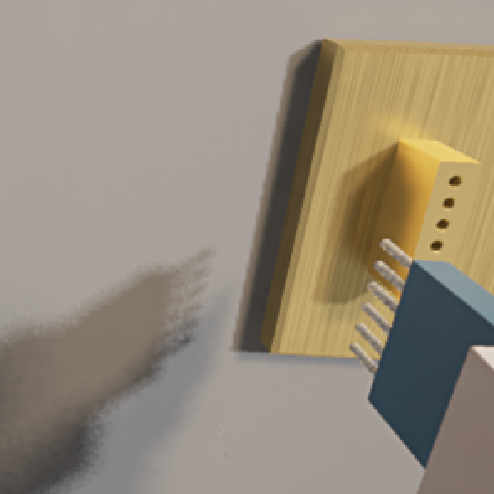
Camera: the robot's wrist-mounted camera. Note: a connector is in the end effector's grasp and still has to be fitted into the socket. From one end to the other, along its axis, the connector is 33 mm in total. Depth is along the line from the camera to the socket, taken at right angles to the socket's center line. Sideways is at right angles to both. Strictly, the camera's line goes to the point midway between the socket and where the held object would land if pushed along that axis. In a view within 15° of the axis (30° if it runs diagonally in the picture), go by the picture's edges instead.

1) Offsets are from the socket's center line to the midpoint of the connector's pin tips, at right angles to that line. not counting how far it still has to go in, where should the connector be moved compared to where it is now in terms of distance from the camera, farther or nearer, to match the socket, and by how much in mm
farther, 3.0 mm

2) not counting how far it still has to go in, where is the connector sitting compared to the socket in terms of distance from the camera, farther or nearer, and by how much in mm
nearer, 3.0 mm

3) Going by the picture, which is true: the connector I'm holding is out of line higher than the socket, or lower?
lower

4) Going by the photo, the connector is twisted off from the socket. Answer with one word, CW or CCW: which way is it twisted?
CW

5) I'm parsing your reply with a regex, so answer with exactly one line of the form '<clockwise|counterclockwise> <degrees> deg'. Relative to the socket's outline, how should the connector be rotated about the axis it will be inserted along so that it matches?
counterclockwise 2 deg

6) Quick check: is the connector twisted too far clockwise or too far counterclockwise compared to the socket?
clockwise
